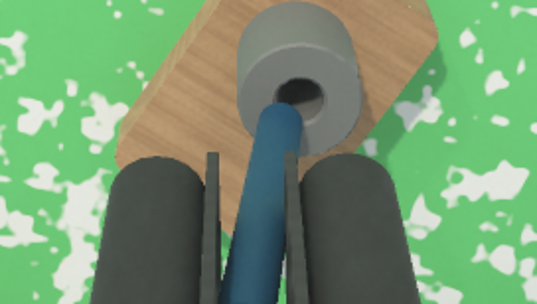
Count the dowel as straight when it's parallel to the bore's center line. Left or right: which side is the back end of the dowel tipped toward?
Left
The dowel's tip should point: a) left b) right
a
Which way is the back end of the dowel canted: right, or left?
It's canted left.
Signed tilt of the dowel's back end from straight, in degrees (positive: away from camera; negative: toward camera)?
-3°
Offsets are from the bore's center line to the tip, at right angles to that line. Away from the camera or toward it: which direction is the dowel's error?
Away from the camera.
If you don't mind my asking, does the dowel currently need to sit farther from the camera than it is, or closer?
closer
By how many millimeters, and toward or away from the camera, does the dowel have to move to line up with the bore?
2.8 mm toward the camera.
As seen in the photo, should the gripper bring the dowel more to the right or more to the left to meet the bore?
It should bring it more to the right.
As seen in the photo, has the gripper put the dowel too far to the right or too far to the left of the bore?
It has put it too far to the left.
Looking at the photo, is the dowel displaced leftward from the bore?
Yes
